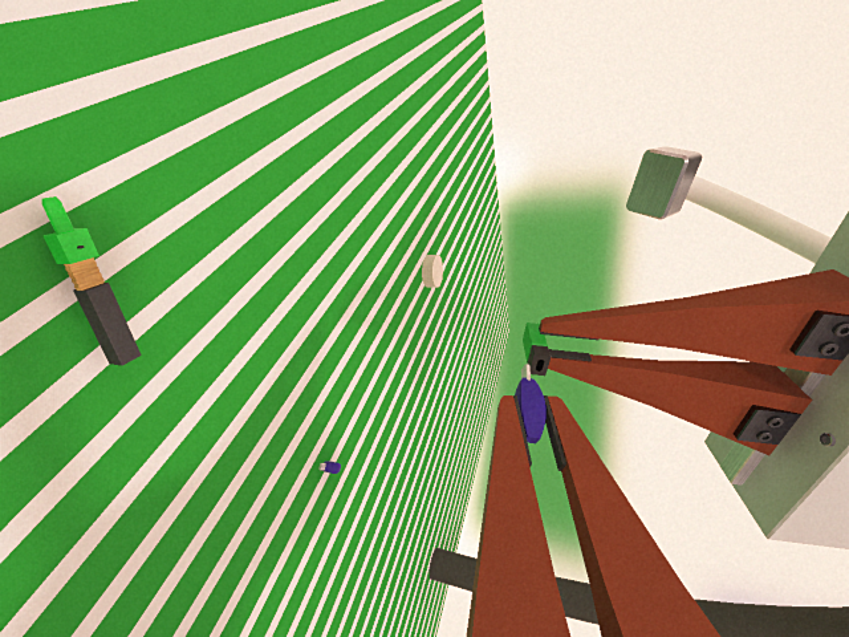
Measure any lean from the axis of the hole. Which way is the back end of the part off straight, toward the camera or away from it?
Away from the camera, by 18°.
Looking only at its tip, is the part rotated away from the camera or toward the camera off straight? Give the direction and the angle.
Toward the camera, 18°
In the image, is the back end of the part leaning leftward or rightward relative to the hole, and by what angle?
Leftward, 5°
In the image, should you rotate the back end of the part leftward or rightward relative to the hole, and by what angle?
Rightward, 5°
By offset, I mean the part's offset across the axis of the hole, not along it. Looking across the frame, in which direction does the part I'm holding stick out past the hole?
To the left.
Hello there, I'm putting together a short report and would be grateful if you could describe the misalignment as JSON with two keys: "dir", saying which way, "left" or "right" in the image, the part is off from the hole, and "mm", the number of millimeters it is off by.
{"dir": "left", "mm": 5}
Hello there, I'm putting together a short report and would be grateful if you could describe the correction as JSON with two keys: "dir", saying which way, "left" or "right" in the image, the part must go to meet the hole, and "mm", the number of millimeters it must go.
{"dir": "right", "mm": 5}
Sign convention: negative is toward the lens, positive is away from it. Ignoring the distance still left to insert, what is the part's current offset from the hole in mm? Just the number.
-9
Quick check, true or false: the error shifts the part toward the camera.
True
